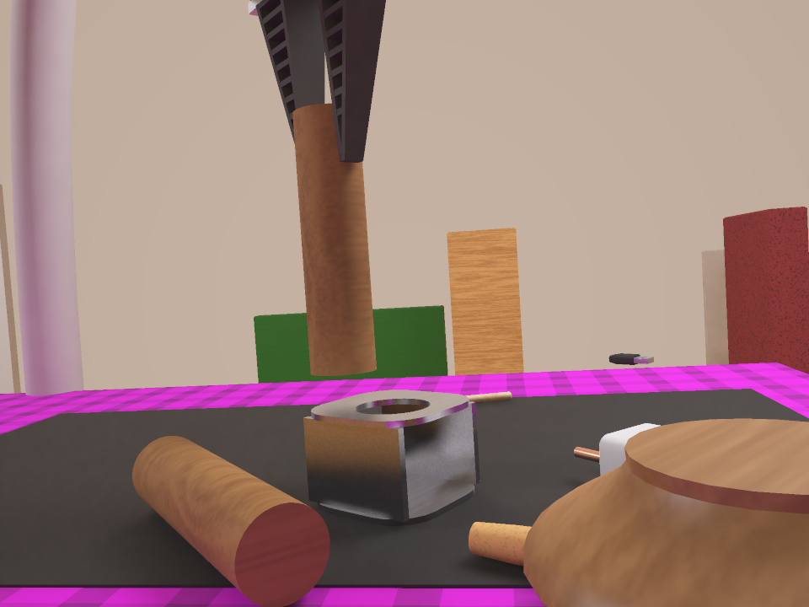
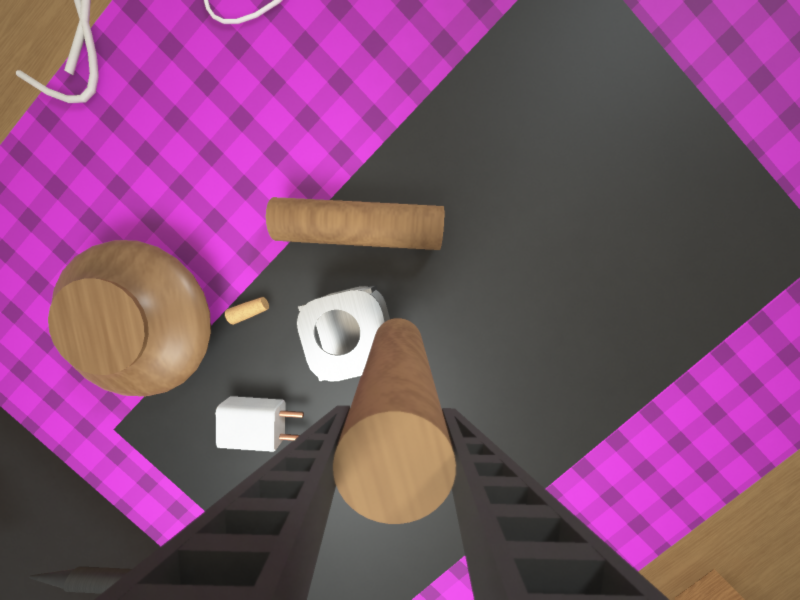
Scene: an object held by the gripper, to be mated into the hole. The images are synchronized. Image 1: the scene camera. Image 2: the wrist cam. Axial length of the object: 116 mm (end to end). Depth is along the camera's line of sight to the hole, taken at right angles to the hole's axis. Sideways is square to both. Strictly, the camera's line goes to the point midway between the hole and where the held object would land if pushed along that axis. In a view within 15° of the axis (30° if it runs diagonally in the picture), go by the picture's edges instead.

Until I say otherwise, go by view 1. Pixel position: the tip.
(343, 371)

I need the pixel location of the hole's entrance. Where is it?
(392, 406)

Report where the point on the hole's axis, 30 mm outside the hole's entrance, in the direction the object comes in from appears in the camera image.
(387, 331)

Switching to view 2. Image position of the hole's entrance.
(337, 333)

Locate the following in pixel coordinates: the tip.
(397, 342)

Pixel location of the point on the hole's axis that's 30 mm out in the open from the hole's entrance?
(324, 345)

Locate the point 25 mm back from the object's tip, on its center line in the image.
(397, 354)

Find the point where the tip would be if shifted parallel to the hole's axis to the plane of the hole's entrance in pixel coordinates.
(398, 338)

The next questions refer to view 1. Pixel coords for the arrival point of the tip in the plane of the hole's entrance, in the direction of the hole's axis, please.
(345, 394)

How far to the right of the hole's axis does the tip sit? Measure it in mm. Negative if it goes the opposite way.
-19.5

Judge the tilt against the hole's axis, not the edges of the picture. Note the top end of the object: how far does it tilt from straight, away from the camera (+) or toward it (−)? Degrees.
2°

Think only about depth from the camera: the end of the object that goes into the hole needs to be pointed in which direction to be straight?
Away from the camera

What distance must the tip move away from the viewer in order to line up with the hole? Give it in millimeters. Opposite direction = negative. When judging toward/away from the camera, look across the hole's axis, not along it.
-34.5

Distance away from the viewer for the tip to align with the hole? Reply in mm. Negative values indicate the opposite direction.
-34.5

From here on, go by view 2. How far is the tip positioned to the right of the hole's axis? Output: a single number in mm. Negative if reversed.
35.7

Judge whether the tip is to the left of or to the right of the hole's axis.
right
